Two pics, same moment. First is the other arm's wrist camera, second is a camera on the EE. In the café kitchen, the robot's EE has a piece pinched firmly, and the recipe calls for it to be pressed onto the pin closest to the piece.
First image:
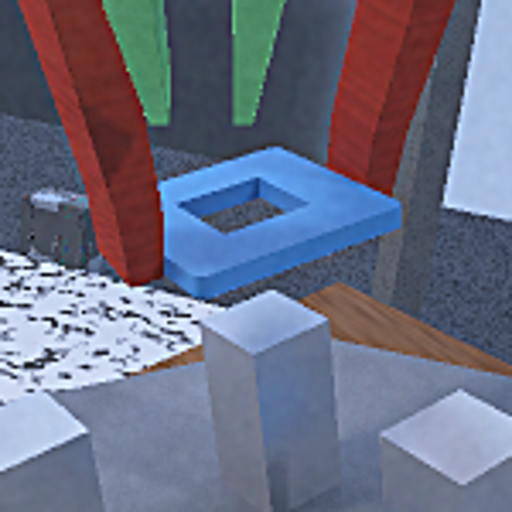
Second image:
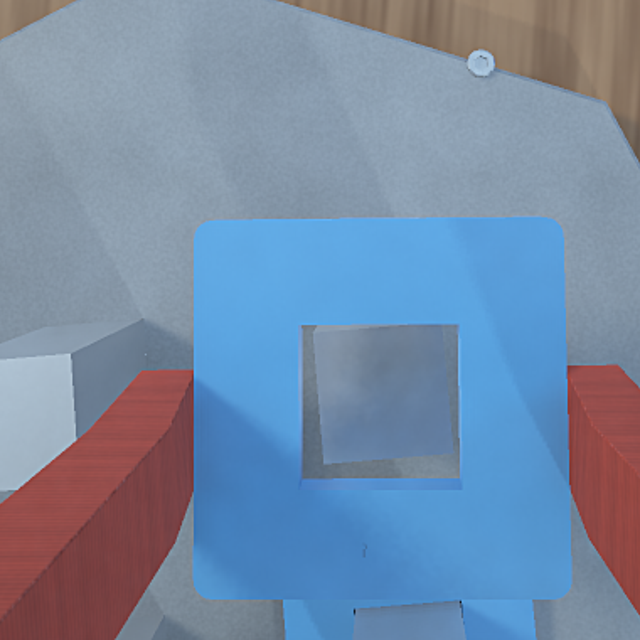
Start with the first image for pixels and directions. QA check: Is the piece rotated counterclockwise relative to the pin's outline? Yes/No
No

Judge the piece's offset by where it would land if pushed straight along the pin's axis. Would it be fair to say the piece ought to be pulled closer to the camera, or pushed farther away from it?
pulled

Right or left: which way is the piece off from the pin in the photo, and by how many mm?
Left, 1.7 mm
